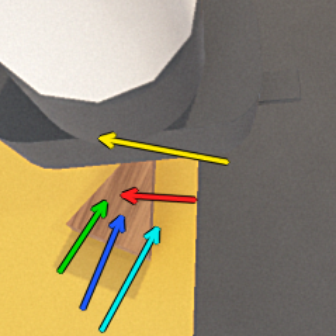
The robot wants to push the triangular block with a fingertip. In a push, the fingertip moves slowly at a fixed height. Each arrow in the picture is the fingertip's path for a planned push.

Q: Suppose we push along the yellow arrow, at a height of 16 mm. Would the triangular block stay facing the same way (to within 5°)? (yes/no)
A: no

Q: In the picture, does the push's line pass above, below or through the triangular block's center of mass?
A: Above it

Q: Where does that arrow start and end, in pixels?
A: From (226, 162) to (101, 138)
